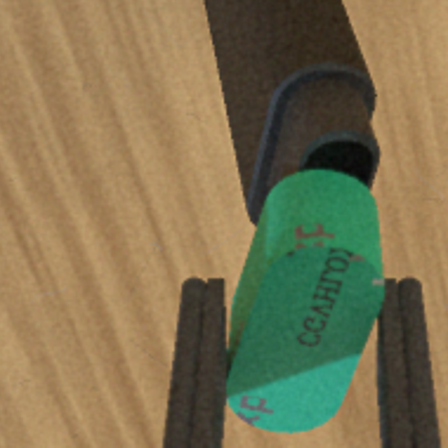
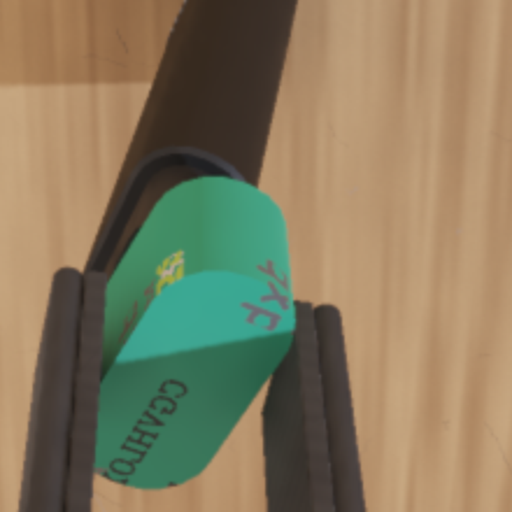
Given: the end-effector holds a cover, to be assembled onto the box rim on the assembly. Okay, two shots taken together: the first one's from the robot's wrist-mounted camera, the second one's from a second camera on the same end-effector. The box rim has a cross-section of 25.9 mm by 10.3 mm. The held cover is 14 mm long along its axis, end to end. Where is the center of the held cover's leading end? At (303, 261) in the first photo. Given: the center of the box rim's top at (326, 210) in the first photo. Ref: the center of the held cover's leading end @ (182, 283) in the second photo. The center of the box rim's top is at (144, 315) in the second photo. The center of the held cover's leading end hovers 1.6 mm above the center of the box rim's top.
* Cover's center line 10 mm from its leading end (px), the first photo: (303, 320)
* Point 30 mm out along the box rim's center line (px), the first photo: (383, 411)
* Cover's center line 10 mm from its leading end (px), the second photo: (182, 356)
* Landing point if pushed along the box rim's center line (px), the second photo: (185, 273)
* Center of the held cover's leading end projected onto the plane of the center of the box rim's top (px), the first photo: (300, 252)
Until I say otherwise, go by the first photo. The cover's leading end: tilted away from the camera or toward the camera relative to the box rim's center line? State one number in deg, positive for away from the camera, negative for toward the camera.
5.6
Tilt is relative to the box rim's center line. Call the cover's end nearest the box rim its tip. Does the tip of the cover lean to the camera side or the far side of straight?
It leans to the far side, by 5.6°.
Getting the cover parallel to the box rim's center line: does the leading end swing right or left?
Left
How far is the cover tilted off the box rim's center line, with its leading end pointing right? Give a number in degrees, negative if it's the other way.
9.7
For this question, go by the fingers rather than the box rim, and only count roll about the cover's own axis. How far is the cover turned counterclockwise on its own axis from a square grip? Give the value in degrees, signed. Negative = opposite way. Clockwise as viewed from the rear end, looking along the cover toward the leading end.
-15.7
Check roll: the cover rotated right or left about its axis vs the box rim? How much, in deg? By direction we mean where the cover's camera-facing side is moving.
Right, 4.2°
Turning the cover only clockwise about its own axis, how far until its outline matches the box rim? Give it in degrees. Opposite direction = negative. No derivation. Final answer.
-4.2
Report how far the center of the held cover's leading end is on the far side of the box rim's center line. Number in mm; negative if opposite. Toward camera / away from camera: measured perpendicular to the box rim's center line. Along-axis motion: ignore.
5.9
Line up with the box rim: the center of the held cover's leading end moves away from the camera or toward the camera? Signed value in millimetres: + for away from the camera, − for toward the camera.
-5.9
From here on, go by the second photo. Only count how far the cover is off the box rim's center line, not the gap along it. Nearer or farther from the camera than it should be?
nearer
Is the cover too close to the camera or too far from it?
Too close
